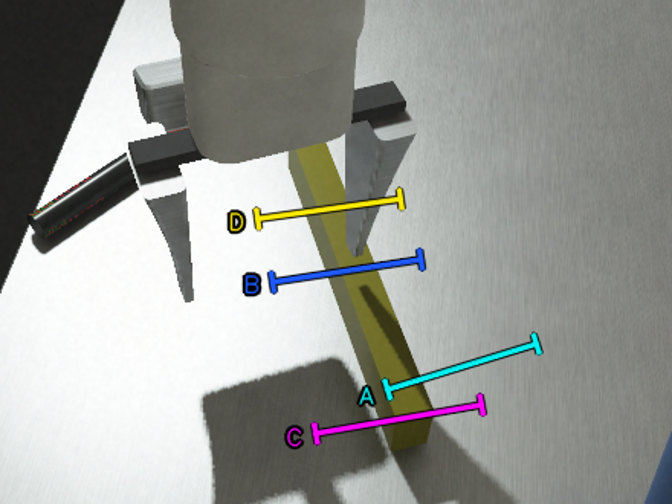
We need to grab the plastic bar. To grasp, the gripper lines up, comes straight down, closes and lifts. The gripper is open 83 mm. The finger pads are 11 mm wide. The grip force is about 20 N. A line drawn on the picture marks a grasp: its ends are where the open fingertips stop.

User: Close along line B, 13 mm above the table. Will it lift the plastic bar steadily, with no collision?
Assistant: Yes.
